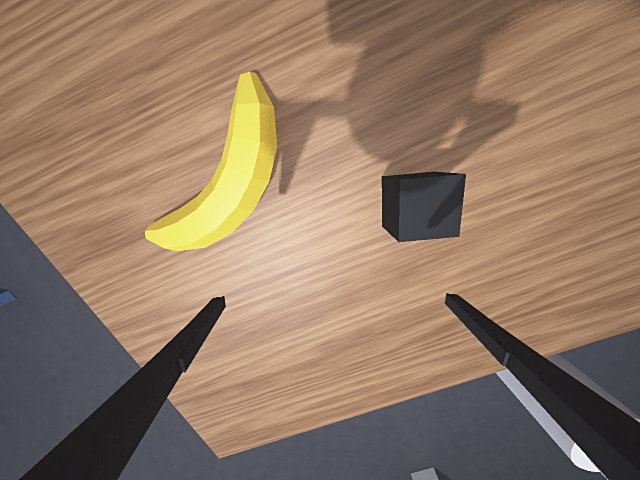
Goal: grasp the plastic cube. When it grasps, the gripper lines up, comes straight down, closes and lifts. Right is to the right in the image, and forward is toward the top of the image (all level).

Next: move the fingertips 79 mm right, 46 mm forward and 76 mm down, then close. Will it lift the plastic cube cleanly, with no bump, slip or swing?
Yes

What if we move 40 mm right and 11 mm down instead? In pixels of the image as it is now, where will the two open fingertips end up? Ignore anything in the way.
[312, 287] and [509, 285]

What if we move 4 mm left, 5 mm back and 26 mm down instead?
[235, 284] and [412, 282]
